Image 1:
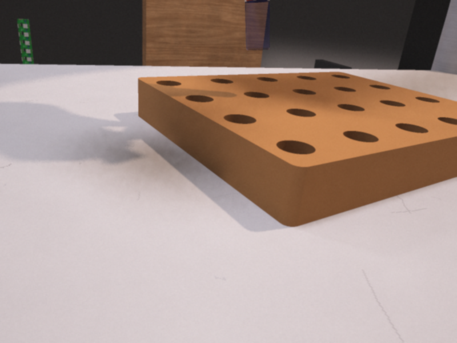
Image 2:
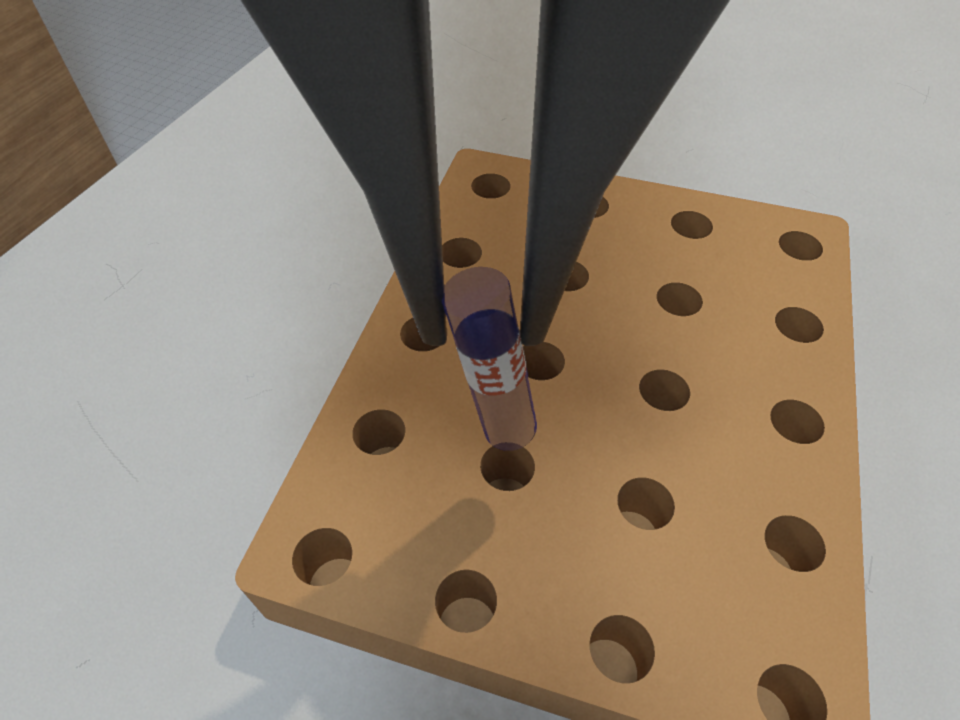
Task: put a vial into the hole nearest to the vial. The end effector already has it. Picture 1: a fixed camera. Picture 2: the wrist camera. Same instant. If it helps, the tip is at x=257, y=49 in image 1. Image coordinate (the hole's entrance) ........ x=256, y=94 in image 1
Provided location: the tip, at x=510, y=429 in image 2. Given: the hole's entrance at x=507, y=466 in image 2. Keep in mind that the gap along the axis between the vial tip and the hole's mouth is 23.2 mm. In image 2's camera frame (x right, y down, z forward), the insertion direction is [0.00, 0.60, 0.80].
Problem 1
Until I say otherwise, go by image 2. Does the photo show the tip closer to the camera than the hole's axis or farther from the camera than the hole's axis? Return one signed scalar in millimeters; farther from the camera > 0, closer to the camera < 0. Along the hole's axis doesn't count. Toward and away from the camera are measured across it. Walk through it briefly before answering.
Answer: Image 2: tip at x=510, y=429, hole at x=507, y=466
Image 1: tip at x=257, y=49, hole at x=256, y=94
Let g be the gap along the axis, d the offset away from image 2's camera, and s the offset to the right in image 2
s ≈ 0.2 mm
In image 2 it looks 8.1 mm out along the axis: 0.47 g + 0.88 d = 8.1
In image 1 it looks 22.1 mm out along the axis: 0.98 g + 0.17 d - 0.14 s = 22.1
Solving: g = 23.1 mm, d = -3.1 mm
=> -3.1
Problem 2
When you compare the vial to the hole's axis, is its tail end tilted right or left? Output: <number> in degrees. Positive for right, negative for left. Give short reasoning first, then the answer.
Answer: Tip at x=510, y=429
30 mm back along its center line: x=489, y=346
If it were straight, that would be at x=516, y=345
The difference has a component of 27.0 px left
At about 5.39 px/mm, that's 27.0 / 5.39 = 5.0 mm
Its tail end leans asin(5.0 / 30) = 10° that way, so its tip points right
=> -10
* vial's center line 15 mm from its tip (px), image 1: x=257, y=17
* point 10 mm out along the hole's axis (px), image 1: x=258, y=75
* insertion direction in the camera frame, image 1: [-0.09, 0.91, 0.41]
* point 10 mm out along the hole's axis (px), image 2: x=509, y=446
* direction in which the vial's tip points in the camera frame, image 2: [0.17, 0.60, 0.79]
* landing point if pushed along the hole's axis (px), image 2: x=507, y=477
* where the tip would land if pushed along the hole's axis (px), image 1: x=252, y=95
